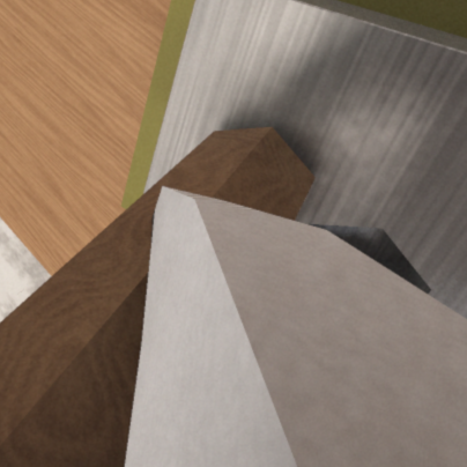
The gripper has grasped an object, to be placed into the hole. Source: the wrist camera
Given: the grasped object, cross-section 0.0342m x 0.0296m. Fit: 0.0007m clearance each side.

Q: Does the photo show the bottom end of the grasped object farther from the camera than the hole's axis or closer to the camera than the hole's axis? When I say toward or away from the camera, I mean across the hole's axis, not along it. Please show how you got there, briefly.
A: Tip at (253, 177), hole at (351, 279)
Gap along the axis ≈ 2.0 mm
Pushed straight in, it lands at (255, 175)
Its miss has a component of 39.4 px closer to the camera
Scale that way ≈ 3.1 px/mm
Offset = 39.4 / 3.1 = 12.7 mm
=> closer
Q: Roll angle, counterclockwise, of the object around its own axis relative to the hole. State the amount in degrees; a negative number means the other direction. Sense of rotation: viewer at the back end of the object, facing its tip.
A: 0
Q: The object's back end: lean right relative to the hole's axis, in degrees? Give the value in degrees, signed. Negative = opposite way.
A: 3
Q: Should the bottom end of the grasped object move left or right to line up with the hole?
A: right
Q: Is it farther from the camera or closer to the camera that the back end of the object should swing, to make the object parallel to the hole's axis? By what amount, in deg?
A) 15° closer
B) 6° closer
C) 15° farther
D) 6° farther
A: B
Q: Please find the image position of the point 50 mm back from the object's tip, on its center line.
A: (161, 297)
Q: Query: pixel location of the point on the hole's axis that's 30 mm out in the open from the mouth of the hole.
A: (326, 356)
